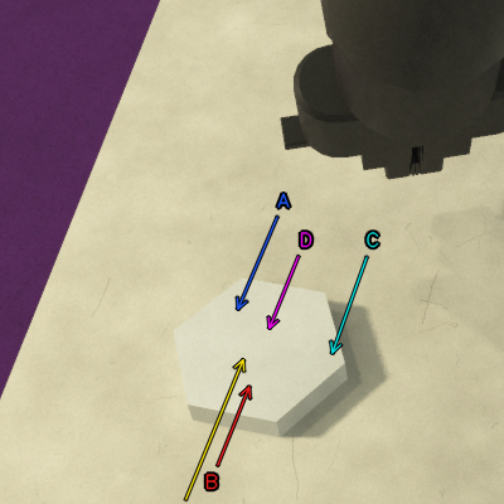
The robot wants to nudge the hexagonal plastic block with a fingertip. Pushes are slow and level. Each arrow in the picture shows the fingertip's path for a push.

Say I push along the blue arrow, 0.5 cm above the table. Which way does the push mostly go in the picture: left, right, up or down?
down

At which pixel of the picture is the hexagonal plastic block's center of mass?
(260, 354)

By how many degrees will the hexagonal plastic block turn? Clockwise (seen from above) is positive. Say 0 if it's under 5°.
-18
